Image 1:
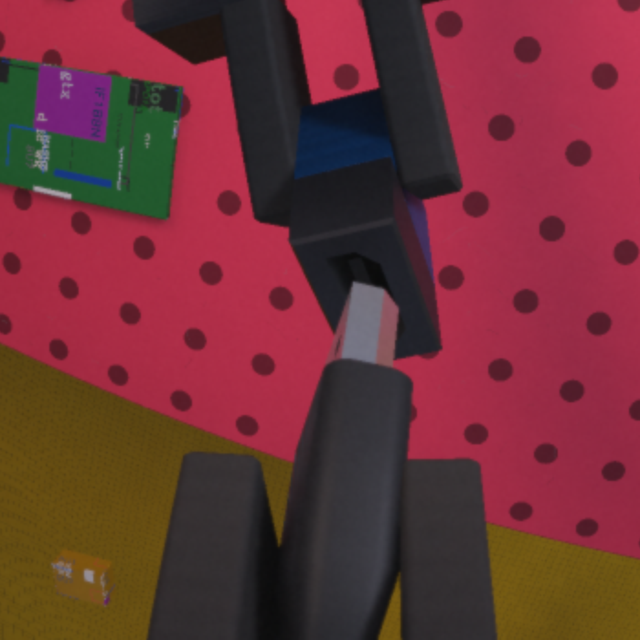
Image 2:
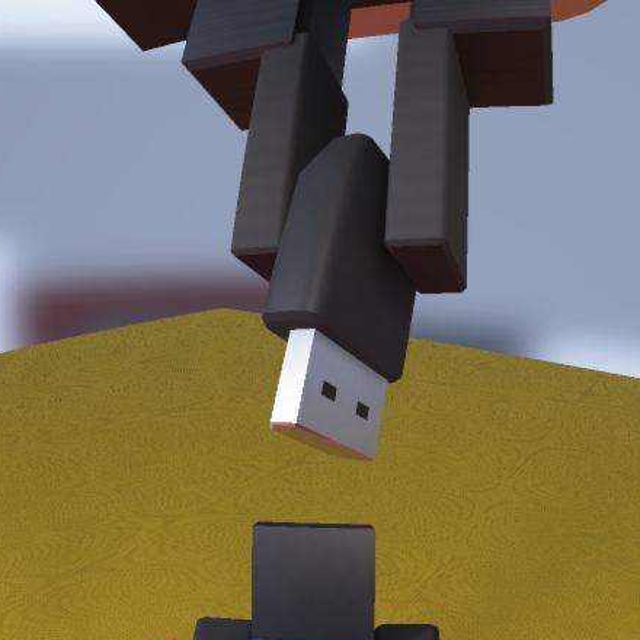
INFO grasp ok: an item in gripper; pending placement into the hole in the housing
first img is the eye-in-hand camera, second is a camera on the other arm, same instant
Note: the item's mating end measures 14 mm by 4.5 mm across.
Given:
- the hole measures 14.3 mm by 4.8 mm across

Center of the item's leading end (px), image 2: (318, 444)
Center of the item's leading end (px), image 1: (361, 332)
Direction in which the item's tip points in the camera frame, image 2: [-0.15, 0.95, -0.27]
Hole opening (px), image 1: (370, 302)
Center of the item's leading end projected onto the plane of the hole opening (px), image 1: (360, 274)
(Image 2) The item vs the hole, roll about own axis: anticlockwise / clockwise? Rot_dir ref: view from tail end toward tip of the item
Clockwise
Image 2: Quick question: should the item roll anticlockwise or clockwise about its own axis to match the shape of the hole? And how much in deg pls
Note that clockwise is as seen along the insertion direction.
Anticlockwise, 30 deg
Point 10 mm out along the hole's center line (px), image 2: (324, 426)
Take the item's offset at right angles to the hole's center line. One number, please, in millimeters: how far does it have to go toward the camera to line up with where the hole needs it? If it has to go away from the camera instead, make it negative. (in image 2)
-4.1 mm
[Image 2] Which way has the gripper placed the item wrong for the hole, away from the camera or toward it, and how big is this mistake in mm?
Toward the camera, 4.1 mm.
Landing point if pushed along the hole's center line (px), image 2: (316, 524)
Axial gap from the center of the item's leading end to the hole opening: 7.6 mm
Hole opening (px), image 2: (321, 524)
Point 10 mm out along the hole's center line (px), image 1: (373, 380)
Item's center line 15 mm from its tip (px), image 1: (342, 479)
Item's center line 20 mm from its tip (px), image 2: (356, 256)
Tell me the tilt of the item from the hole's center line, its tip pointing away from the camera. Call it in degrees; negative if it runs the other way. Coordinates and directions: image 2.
-2
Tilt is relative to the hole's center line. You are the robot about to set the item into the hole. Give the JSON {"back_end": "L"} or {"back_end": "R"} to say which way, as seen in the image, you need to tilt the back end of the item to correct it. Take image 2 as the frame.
{"back_end": "L"}
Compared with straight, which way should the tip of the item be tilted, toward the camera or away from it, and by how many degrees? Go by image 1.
Away from the camera, 5°
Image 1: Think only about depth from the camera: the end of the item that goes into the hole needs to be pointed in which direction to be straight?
Away from the camera
